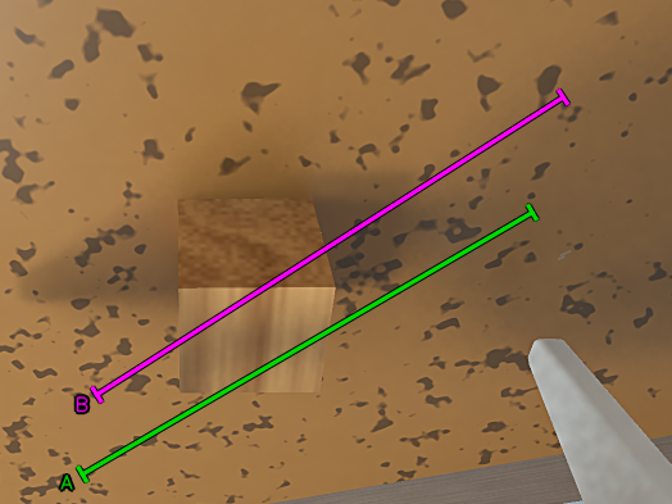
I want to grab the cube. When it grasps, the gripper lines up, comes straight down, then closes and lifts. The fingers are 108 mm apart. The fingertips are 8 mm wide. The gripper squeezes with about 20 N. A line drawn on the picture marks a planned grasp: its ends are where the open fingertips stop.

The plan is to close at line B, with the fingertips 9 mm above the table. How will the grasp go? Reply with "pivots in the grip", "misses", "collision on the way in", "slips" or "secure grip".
secure grip
